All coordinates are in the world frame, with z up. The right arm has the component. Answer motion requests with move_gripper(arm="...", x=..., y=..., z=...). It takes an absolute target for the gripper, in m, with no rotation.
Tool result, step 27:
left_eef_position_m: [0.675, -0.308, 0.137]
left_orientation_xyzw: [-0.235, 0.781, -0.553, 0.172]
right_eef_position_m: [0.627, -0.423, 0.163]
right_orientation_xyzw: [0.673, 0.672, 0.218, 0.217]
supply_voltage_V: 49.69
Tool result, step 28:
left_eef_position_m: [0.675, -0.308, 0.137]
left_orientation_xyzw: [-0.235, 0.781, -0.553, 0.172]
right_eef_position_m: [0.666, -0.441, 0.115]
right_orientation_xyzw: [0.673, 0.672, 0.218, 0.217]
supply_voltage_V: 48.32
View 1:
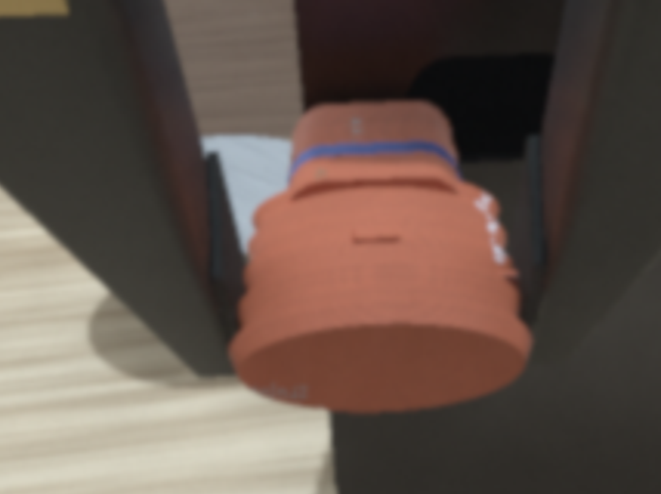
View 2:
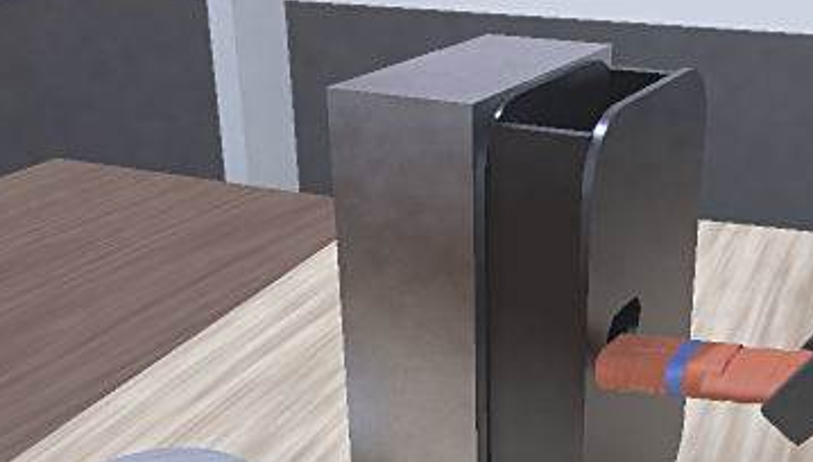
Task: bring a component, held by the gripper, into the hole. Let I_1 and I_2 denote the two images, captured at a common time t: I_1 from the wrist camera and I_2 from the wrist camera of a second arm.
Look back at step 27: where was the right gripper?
[0.627, -0.423, 0.163]
